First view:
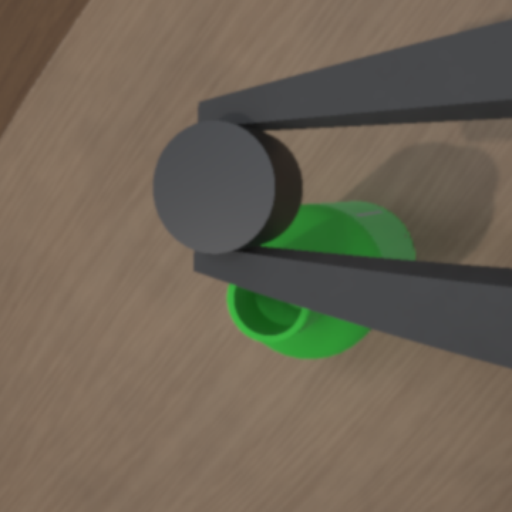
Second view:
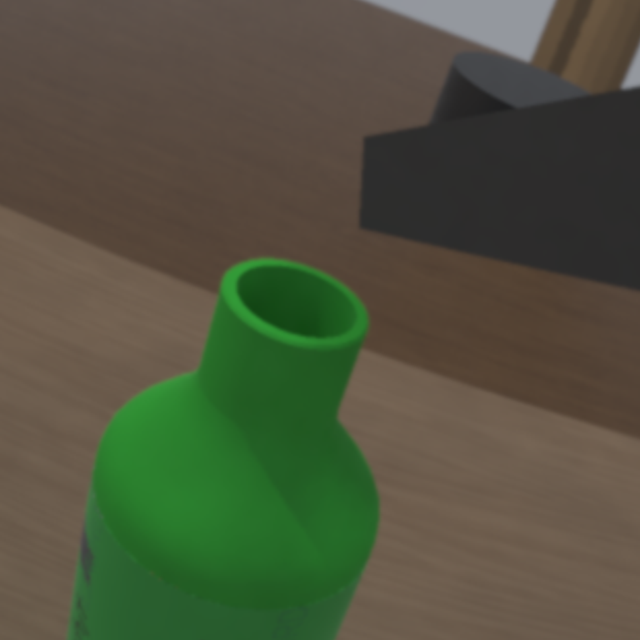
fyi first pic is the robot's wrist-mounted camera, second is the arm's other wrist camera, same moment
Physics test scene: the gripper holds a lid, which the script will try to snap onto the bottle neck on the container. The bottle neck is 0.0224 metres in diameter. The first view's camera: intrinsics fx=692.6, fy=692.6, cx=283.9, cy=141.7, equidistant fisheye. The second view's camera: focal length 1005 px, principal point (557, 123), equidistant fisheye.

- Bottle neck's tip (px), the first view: (267, 300)
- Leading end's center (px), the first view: (247, 188)
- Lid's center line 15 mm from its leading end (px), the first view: (221, 187)
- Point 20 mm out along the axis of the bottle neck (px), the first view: (238, 313)
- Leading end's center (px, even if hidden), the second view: (488, 208)
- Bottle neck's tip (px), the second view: (296, 300)
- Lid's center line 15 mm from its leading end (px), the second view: (523, 122)
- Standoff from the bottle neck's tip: 17 mm
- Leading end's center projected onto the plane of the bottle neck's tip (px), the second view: (451, 298)
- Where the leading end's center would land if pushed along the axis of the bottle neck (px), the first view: (270, 188)

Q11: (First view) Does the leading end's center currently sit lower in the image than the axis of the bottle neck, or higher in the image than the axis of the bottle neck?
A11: Higher

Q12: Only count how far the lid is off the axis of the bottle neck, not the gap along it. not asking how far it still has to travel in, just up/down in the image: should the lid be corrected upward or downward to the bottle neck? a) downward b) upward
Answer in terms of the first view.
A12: a

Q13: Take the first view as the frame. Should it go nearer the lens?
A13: No

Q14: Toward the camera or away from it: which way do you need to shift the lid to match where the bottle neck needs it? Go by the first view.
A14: Away

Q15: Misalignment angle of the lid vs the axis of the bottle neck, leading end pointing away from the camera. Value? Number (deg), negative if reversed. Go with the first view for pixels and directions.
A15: 0

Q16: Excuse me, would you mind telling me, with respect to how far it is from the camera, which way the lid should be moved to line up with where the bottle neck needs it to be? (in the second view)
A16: Nearer the camera
